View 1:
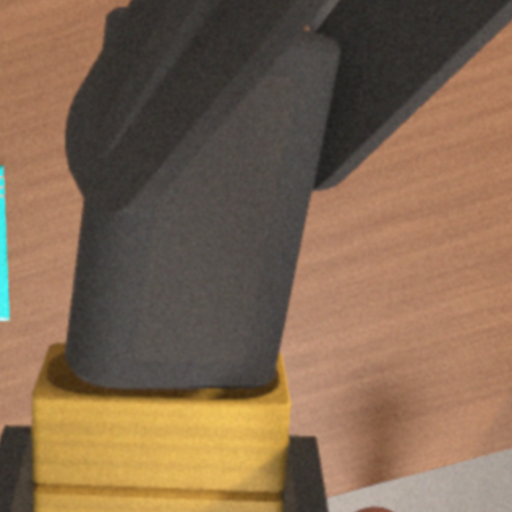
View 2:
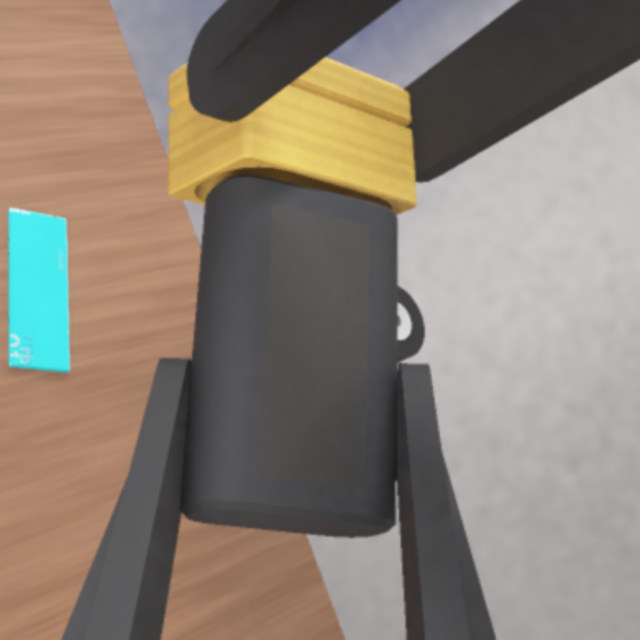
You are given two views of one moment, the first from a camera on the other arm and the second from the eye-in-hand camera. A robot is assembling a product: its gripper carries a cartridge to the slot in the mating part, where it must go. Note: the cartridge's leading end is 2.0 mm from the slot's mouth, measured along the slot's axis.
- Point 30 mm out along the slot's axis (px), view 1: [168, 189]
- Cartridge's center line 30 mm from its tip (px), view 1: [200, 185]
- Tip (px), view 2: [303, 205]
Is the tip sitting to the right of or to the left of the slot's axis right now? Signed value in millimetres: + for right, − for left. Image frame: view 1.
1.1
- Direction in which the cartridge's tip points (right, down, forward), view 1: [-0.15, 0.92, 0.36]
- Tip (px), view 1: [170, 368]
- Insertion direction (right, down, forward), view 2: [-0.05, -0.95, 0.31]
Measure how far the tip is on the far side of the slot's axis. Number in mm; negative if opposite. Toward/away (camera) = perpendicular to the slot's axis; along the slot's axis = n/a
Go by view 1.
-3.1
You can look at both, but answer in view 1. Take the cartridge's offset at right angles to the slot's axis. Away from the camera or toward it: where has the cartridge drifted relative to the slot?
Toward it
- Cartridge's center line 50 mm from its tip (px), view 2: [290, 501]
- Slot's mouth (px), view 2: [296, 201]
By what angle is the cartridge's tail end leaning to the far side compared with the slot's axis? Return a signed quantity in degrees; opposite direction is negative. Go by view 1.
-1
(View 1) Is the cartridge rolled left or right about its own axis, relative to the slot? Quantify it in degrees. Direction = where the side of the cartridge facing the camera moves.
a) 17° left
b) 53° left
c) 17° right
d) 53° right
c
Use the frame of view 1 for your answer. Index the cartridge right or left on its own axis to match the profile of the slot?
Left
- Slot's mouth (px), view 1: [163, 371]
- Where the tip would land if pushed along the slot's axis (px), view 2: [303, 195]
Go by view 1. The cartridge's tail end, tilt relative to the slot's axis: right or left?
Right
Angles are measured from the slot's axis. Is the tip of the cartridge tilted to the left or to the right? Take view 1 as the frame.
The tip is tilted to the left.
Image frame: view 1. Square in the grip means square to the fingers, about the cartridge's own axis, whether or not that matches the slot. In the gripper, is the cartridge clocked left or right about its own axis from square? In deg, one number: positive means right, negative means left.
-24
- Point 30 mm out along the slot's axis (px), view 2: [302, 371]
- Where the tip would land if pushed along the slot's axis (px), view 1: [169, 379]
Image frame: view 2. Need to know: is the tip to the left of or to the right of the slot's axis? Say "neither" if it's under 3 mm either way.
neither
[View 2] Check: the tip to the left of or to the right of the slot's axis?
Right
